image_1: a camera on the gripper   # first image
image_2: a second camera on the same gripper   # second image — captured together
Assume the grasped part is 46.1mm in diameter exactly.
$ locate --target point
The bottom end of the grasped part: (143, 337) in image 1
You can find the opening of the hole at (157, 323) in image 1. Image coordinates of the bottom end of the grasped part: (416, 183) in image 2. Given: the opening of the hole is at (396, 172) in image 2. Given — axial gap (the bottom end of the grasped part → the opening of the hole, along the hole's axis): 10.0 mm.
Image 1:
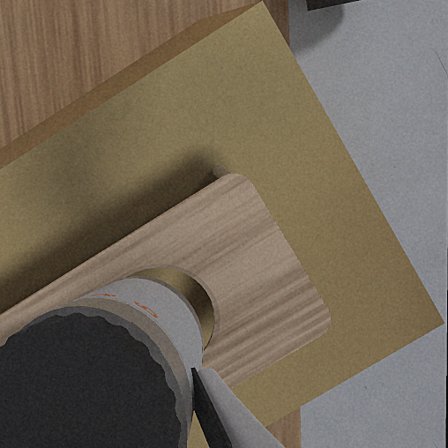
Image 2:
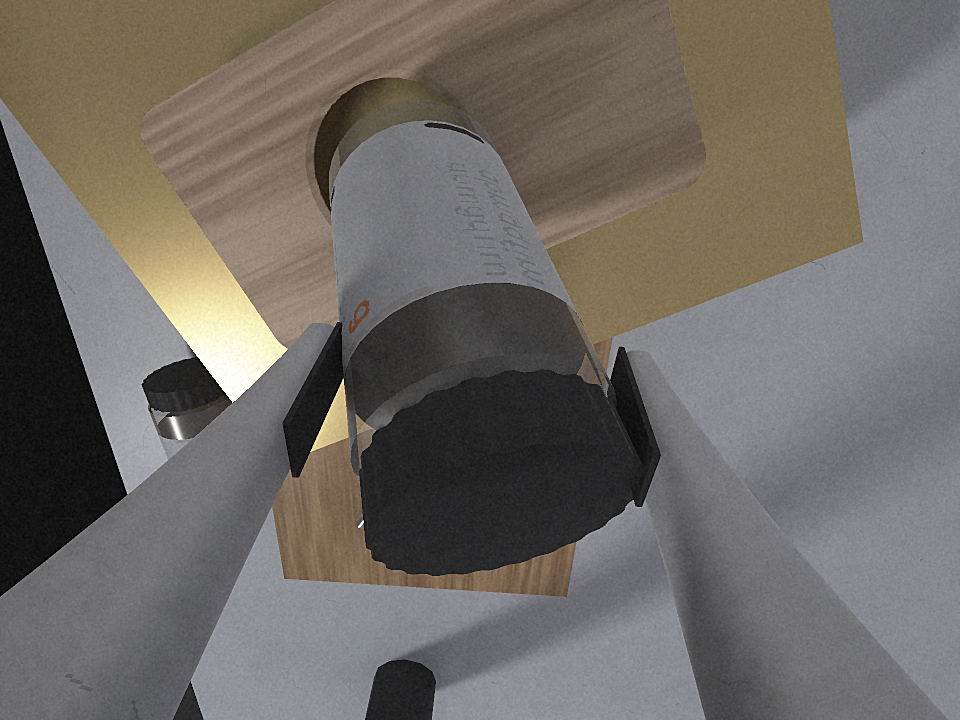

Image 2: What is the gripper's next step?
Swing the grasped part's rear end 14.9° left and 22.9° toward the top of the picture, pivoting on its leading end. Move the grasped part 0.007 m left and 0.002 m toward the top of the picture. Then push it straight in.
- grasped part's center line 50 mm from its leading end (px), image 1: (114, 373)
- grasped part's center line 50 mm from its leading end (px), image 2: (452, 311)
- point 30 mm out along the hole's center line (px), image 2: (373, 188)
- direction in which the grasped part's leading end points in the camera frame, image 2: [-0.23, -0.75, 0.63]
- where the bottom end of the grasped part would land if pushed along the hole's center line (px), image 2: (421, 178)
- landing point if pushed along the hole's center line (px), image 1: (139, 322)
